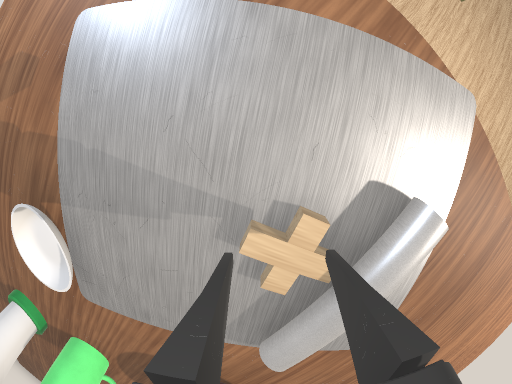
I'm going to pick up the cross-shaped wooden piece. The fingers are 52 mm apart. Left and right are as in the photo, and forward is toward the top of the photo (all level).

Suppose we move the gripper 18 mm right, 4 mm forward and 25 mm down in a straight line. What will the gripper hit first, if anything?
The cross-shaped wooden piece
